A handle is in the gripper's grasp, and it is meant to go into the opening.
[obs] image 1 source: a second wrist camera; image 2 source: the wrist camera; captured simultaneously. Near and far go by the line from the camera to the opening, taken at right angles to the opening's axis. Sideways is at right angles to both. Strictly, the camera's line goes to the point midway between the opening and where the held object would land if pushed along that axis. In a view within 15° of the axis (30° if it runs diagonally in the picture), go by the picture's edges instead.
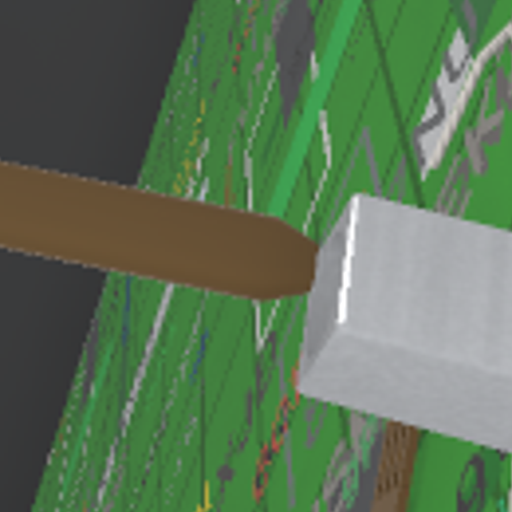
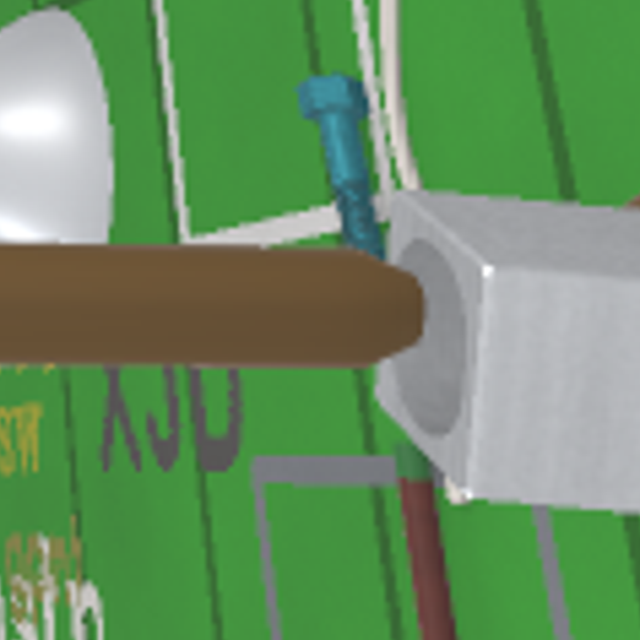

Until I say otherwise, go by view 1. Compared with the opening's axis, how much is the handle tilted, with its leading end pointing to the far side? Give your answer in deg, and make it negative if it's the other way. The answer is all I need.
3

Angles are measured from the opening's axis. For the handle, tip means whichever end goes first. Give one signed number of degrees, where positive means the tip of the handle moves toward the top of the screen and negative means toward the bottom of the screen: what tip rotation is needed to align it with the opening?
-3

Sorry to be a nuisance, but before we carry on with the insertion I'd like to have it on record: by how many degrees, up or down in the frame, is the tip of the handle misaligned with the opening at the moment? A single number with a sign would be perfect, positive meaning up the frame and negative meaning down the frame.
+3°

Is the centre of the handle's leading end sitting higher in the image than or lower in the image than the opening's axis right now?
higher

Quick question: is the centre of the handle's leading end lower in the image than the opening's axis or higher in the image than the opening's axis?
higher

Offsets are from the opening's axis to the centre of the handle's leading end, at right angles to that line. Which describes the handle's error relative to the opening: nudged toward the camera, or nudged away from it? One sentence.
It's nudged away from the camera.

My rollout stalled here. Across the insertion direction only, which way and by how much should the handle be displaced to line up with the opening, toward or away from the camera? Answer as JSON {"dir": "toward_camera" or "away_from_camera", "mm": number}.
{"dir": "toward_camera", "mm": 0.9}

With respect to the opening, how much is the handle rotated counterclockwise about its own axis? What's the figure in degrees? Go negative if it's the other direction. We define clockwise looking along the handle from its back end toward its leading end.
-17
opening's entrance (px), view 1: [324, 292]
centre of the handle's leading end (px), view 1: [311, 268]
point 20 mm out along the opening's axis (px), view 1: [115, 237]
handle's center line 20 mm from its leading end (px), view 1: [102, 225]
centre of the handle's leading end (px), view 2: [411, 308]
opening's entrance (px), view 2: [427, 336]
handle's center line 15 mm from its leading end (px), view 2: [202, 305]
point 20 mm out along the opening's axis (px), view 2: [149, 312]
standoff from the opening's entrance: 1.5 mm
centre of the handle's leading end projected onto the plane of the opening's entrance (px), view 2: [433, 310]
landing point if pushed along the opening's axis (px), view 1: [328, 272]

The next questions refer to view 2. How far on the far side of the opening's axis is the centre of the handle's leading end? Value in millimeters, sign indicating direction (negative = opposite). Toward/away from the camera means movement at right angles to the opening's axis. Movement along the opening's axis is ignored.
-1.3

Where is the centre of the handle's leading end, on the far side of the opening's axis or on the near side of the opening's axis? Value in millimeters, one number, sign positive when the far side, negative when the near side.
-1.3
